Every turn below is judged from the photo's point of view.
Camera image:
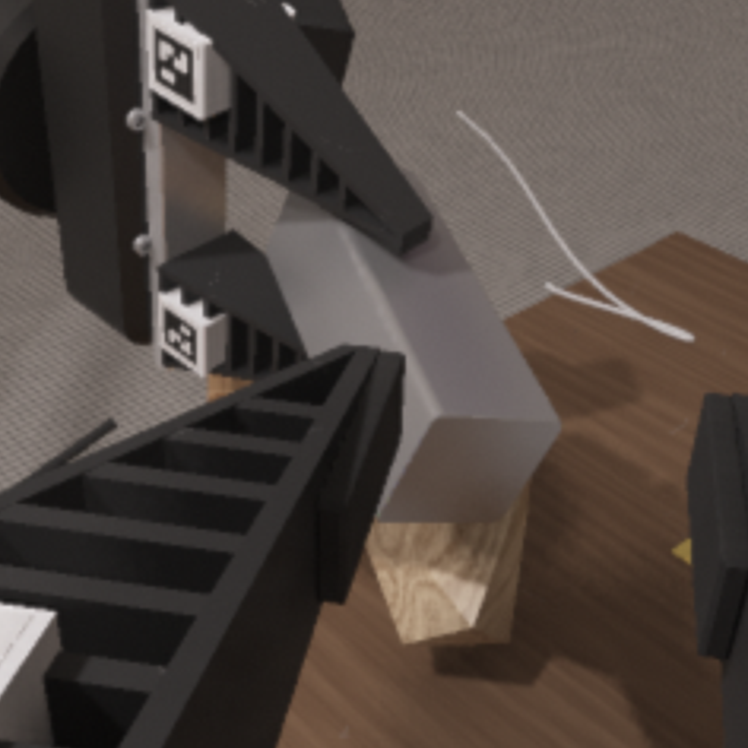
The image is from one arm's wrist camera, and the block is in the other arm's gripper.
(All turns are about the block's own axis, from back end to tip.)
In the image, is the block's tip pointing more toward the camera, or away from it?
Toward
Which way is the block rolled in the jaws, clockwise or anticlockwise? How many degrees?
Clockwise, 16.0°
